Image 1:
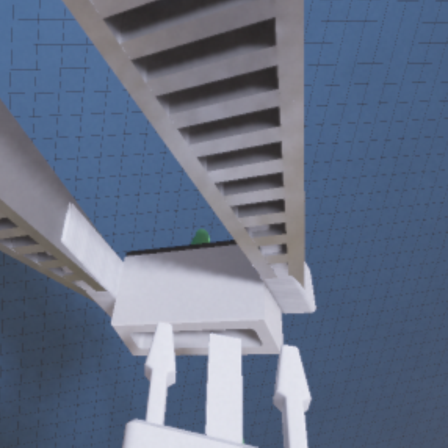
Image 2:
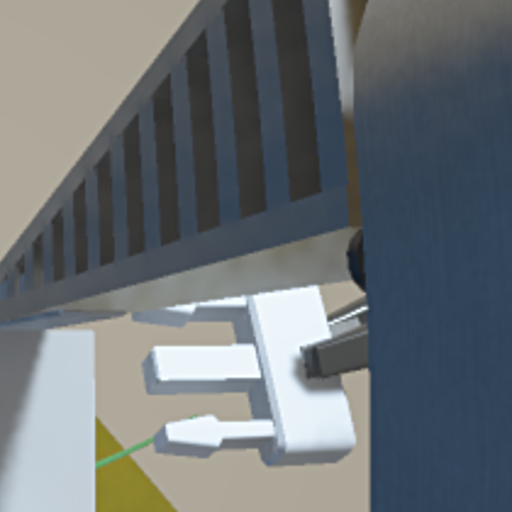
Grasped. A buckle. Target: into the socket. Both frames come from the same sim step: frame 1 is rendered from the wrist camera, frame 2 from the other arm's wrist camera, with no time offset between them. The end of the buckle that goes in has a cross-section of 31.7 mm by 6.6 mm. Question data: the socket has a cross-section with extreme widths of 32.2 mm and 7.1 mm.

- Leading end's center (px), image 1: (224, 342)
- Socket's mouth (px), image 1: (192, 339)
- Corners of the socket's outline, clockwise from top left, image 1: (128, 332), (254, 328), (264, 346), (139, 348)
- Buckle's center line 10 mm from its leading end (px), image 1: (223, 390)
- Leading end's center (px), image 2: (148, 371)
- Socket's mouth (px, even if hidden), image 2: (84, 439)
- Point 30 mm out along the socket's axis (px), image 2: (231, 435)
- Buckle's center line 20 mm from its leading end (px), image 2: (249, 369)
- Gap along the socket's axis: 8.5 mm
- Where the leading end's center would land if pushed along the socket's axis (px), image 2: (103, 371)
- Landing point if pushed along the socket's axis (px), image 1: (225, 307)
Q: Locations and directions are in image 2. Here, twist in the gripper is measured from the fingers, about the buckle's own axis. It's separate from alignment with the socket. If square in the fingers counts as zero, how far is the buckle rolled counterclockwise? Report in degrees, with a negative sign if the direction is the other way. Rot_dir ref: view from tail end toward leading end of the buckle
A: -27
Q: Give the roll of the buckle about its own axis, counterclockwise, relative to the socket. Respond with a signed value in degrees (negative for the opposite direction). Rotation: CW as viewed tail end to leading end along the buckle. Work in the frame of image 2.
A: -23
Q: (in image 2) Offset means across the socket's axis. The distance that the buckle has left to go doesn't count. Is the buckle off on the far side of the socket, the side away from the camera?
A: No
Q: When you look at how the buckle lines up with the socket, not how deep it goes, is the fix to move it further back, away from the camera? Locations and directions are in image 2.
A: Yes
